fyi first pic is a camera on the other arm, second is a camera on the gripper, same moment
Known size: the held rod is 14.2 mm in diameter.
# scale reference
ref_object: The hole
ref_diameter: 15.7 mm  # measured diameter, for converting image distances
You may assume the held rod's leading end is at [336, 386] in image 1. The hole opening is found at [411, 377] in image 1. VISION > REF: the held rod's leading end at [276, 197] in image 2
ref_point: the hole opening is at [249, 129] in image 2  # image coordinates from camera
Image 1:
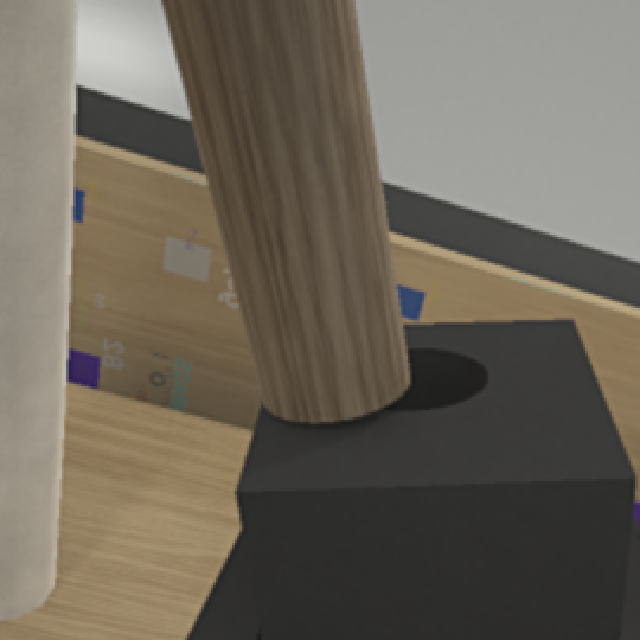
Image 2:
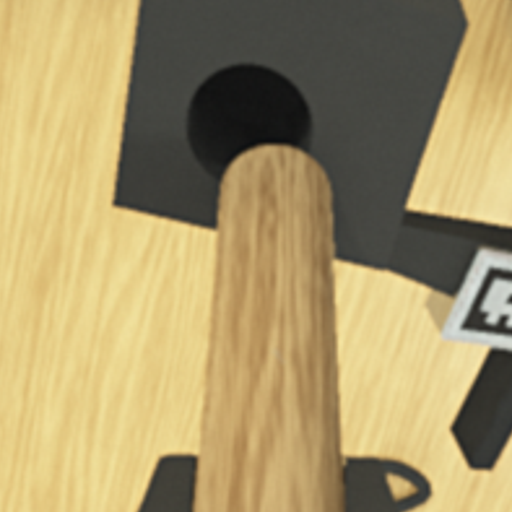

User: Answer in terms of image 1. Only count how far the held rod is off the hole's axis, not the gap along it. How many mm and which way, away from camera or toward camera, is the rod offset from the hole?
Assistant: 4.6 mm toward the camera.

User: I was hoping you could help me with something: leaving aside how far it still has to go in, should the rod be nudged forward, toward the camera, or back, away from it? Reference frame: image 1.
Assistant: back

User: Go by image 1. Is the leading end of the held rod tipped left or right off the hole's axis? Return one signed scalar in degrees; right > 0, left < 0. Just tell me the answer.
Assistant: 5

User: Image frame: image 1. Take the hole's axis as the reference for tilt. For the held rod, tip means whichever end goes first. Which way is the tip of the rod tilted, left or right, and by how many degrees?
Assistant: Right, 5 degrees

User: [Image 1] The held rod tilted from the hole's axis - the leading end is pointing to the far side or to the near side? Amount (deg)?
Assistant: Far side, 1 degree
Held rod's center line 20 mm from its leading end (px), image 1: [292, 165]
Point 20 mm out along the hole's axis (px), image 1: [400, 165]
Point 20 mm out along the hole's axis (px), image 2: [242, 203]
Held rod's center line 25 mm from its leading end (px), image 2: [273, 317]
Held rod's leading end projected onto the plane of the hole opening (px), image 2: [276, 192]
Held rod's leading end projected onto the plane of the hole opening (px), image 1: [338, 400]

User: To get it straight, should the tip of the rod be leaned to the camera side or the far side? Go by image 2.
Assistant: Lean it 5° to the far side.

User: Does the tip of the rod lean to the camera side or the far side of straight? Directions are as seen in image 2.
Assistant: It leans to the camera side, by 5°.

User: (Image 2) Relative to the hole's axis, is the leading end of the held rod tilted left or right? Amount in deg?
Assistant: Left, 1 degree

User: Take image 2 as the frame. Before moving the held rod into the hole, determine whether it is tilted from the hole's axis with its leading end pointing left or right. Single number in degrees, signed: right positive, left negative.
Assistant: -1
